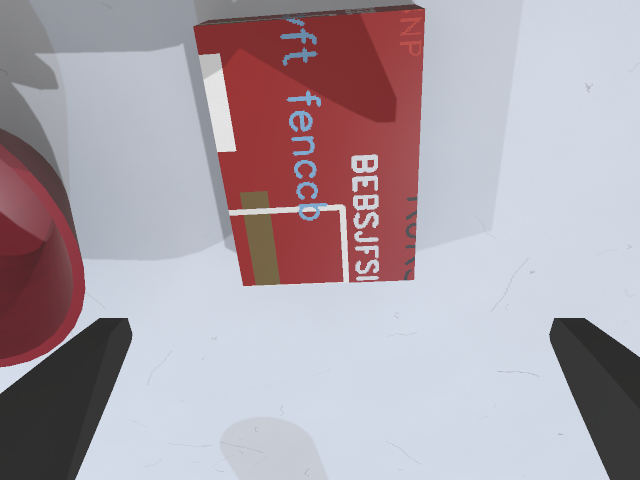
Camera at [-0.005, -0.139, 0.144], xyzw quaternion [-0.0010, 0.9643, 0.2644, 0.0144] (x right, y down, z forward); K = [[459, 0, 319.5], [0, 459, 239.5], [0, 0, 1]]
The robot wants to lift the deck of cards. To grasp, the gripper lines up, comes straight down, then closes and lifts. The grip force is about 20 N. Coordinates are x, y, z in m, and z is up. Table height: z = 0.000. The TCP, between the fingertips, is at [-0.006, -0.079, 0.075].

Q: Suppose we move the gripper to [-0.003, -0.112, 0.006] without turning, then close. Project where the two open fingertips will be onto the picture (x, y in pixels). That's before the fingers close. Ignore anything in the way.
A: [184, 79] and [469, 73]

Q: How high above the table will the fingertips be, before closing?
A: 0.006 m

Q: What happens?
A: It's held firmly, and lifts cleanly.

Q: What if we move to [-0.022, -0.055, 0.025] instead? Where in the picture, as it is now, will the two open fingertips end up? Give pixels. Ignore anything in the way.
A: [254, 278] and [517, 277]
